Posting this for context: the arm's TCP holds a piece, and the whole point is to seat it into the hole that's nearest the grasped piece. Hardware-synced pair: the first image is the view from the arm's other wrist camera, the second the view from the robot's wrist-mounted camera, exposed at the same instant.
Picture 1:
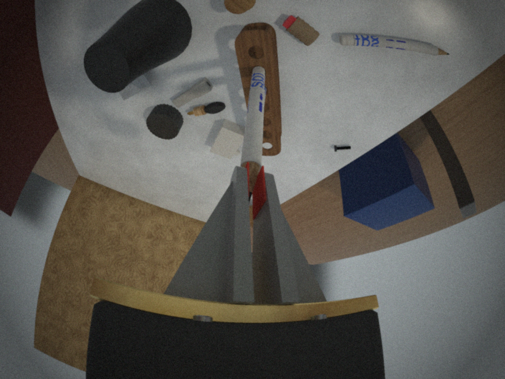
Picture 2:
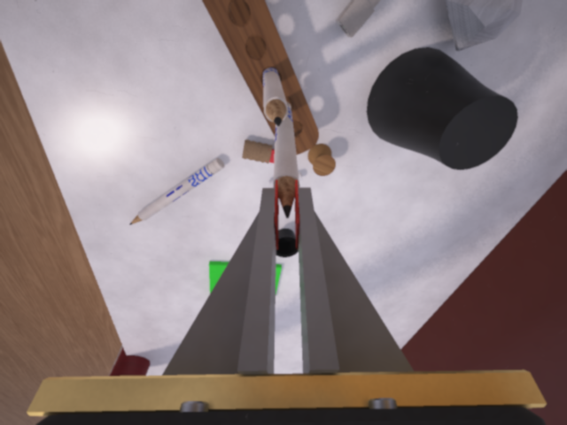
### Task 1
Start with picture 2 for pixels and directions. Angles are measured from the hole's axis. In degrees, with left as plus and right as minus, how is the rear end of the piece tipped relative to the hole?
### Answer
+4°

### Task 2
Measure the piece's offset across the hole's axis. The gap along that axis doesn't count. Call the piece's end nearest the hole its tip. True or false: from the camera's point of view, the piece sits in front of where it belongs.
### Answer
False

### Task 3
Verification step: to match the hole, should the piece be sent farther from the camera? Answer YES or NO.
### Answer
NO
